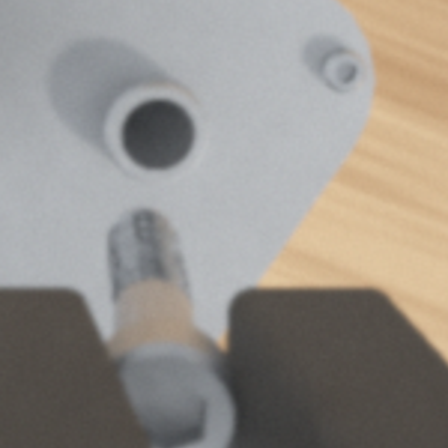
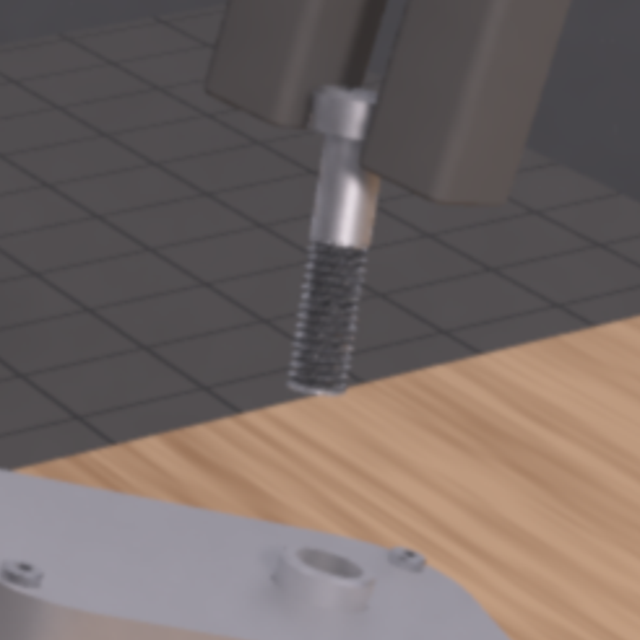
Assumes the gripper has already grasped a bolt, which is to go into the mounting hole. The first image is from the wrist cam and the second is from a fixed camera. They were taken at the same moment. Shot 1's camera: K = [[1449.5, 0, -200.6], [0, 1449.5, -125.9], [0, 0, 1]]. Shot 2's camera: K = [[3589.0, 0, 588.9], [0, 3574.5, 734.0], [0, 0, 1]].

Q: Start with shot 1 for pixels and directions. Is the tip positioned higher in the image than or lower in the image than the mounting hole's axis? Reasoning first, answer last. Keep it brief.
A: Tip at (142, 240), mounting hole at (157, 134)
Gap along the axis ≈ 16.5 mm
Pushed straight in, it lands at (101, 173)
Its miss has a component of 38.8 px down in the image
Scale that way ≈ 10.27 px/mm
Offset = 38.8 / 10.27 = 3.8 mm
Answer: lower
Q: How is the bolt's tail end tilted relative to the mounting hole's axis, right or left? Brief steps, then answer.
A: Tip at (142, 240)
20 mm back along its center line: (158, 349)
If it were straight, that would be at (210, 350)
The difference has a component of 51.1 px left
At about 14.41 px/mm, that's 51.1 / 14.41 = 3.5 mm
Its tail end leans asin(3.5 / 20) = 10° that way, so its tip points right
Answer: left
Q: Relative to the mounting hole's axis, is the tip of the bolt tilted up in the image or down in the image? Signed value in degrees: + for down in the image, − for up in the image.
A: 0
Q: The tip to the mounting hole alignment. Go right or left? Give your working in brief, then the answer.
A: Tip at (142, 240), mounting hole at (157, 134)
Gap along the axis ≈ 16.5 mm
Pushed straight in, it lands at (101, 173)
Its miss has a component of 54.9 px left
Scale that way ≈ 10.63 px/mm
Offset = 54.9 / 10.63 = 5.2 mm
Answer: right
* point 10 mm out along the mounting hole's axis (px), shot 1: (186, 170)
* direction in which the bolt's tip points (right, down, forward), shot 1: [0.18, -0.14, 0.97]
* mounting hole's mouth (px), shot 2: (329, 563)
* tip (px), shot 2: (316, 390)
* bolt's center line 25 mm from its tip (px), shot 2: (356, 135)
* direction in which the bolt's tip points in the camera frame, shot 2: [-0.17, 0.96, 0.23]
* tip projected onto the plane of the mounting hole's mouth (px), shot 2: (267, 543)
